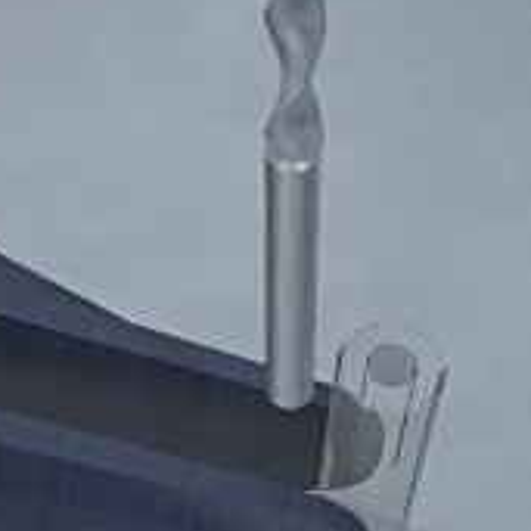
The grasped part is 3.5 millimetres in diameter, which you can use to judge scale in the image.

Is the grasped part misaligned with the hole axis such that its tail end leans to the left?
Yes
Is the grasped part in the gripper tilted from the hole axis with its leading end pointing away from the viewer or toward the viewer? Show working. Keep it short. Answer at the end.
Leading end at (289, 392)
30 mm back along its center line: (294, 86)
If it were straight, that would be at (315, 119)
The difference has a component of 31.4 px away from the viewer
At about 13.13 px/mm, that's 31.4 / 13.13 = 2.4 mm
Its tail end leans asin(2.4 / 30) = 5° that way, so its leading end points toward the viewer
Final answer: Toward
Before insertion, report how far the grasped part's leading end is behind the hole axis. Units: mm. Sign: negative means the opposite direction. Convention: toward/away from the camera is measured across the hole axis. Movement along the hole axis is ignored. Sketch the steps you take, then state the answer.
Leading end at (289, 392), hole at (392, 365)
Gap along the axis ≈ 0.3 mm
Pushed straight in, it lands at (289, 393)
Its miss has a component of 43.6 px toward the viewer
Scale that way ≈ 11.26 px/mm
Offset = 43.6 / 11.26 = 3.9 mm
Final answer: -3.9
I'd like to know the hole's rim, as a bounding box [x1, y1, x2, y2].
[366, 343, 418, 387]
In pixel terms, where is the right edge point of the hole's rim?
(418, 369)
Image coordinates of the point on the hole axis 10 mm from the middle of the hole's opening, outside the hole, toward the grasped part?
(407, 289)
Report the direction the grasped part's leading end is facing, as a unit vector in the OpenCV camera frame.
[-0.11, 0.57, 0.81]
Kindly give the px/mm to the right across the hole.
13.2
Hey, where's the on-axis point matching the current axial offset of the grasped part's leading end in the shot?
(392, 363)
